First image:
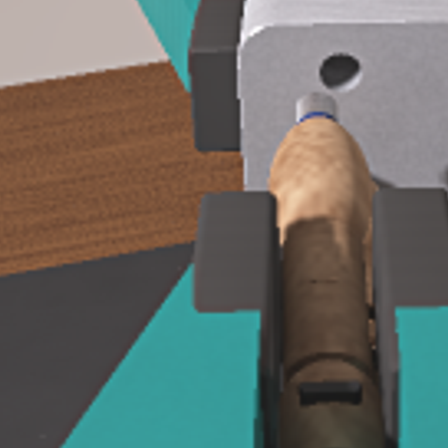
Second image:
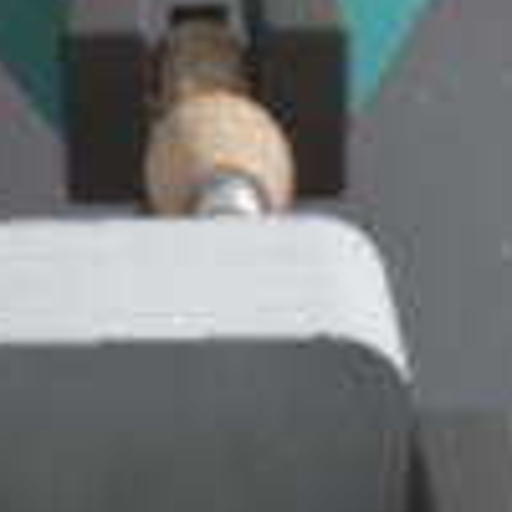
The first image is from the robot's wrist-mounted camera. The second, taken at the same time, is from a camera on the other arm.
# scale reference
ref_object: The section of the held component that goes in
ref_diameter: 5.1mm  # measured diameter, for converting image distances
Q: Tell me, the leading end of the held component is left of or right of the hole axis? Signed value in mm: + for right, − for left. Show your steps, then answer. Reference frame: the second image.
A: Tip at (229, 234), hole at (191, 311)
Gap along the axis ≈ 10.6 mm
Pushed straight in, it lands at (236, 304)
Its miss has a component of 45.4 px right
Scale that way ≈ 14.42 px/mm
Offset = 45.4 / 14.42 = 3.1 mm
Final answer: 3.1
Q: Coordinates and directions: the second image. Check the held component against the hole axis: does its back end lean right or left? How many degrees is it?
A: left, 1°
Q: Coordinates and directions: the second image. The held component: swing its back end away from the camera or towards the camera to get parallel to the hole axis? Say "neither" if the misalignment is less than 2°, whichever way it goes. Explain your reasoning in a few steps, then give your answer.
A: Tip at (229, 234)
50 mm back along its center line: (199, 71)
If it were straight, that would be at (206, 0)
The difference has a component of 67.7 px away from the camera
At about 9.48 px/mm, that's 67.7 / 9.48 = 7.1 mm
Its back end leans asin(7.1 / 50) = 8° that way, so its tip points towards the camera
Final answer: towards
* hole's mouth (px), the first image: (340, 72)
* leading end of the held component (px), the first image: (316, 108)
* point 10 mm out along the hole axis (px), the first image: (342, 108)
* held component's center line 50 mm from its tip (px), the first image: (331, 427)
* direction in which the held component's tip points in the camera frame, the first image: [-0.07, -0.61, 0.79]
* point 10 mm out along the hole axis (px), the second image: (187, 244)
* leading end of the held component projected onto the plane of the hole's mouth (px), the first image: (316, 70)
